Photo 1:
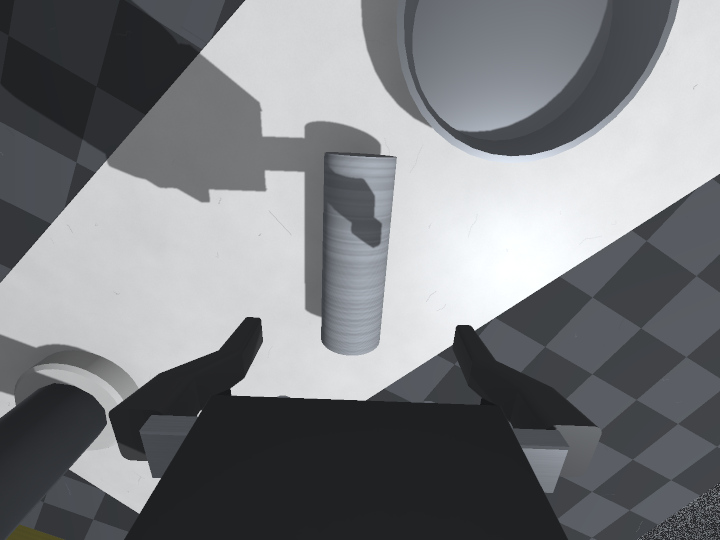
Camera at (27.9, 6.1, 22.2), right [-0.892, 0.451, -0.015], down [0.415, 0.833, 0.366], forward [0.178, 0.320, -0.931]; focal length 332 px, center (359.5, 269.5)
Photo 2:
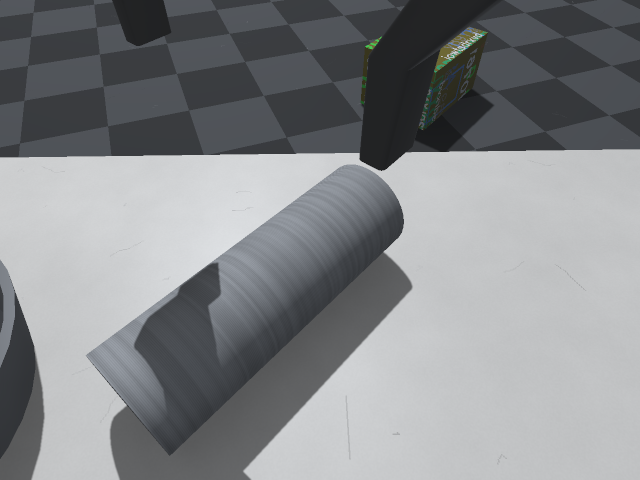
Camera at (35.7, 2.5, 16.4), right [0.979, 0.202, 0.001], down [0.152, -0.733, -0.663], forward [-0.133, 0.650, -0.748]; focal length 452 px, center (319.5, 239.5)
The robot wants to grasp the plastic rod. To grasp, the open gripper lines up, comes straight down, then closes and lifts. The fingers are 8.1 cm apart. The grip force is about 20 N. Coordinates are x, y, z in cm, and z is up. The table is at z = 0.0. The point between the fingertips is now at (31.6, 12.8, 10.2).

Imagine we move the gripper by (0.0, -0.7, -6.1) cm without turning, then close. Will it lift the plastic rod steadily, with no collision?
No.

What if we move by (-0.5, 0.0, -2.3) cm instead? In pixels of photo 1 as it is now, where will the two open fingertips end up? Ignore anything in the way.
(285, 300) and (452, 307)

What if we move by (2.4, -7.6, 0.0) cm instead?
(91, 192) and (315, 201)

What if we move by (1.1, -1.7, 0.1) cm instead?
(216, 310) and (414, 318)

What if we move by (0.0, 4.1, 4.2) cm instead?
(291, 488) and (527, 496)

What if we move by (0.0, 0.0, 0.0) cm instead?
(262, 331) and (454, 338)

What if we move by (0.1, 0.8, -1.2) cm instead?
(277, 331) and (452, 338)
